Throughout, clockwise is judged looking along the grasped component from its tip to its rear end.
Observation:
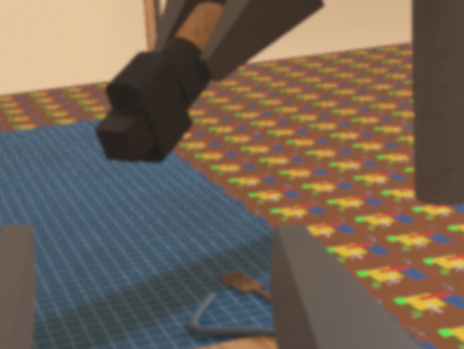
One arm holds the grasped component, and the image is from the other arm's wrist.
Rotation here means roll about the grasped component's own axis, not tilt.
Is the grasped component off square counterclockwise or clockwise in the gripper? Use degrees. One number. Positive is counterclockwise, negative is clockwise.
1
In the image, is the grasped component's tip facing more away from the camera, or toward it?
Toward
